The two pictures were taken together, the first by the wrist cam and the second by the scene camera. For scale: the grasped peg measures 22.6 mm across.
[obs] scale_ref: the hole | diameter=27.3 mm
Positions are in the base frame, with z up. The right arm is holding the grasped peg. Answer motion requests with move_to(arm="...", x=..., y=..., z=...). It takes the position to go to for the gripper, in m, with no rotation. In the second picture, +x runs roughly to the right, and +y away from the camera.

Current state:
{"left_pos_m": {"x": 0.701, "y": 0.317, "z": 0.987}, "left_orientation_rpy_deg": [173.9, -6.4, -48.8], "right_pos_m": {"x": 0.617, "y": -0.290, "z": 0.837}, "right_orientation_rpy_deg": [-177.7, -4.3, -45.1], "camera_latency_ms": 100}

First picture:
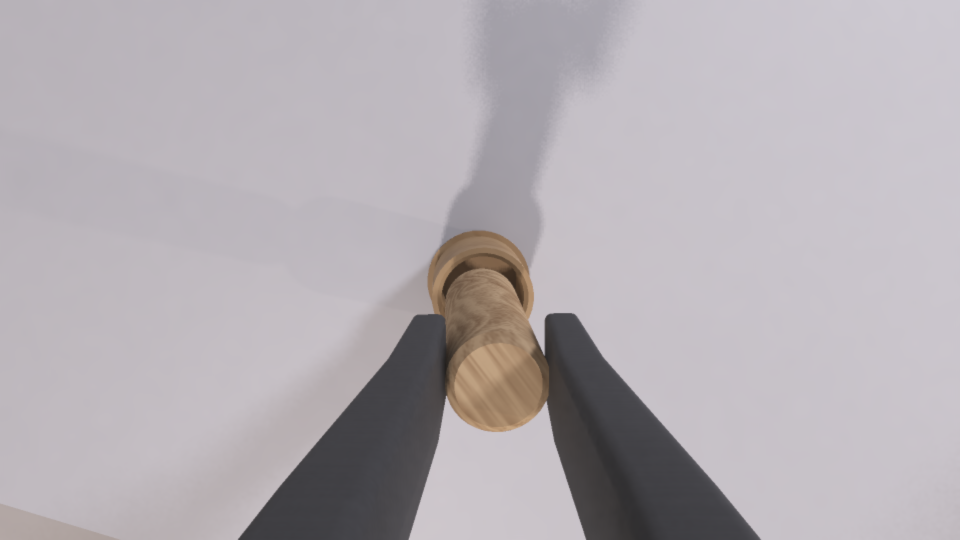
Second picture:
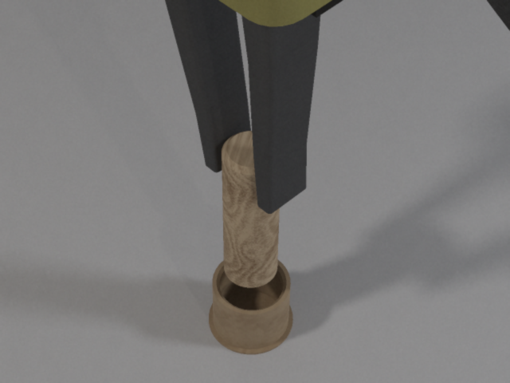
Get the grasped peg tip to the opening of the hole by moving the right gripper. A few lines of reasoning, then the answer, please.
Now at {"x": 0.617, "y": -0.290, "z": 0.837}
Move by {"x": 0.001, "y": -0.001, "z": -0.008}
x: 0.617 + 0.001 = 0.618
y: -0.290 - 0.001 = -0.291
z: 0.837 - 0.008 = 0.829
Answer: move_to(arm="right", x=0.618, y=-0.291, z=0.829)
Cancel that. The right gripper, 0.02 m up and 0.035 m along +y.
move_to(arm="right", x=0.617, y=-0.255, z=0.857)
